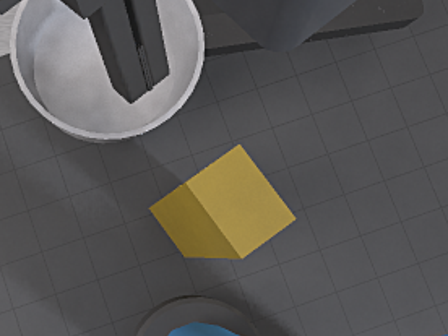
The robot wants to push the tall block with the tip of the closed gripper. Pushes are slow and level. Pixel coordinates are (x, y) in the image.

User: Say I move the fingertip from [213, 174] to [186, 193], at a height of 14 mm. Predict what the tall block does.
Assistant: It slides, and turns counterclockwise by about 35° (seen from above).

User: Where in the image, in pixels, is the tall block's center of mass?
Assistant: [206, 212]

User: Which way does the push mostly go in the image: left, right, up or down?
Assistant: left
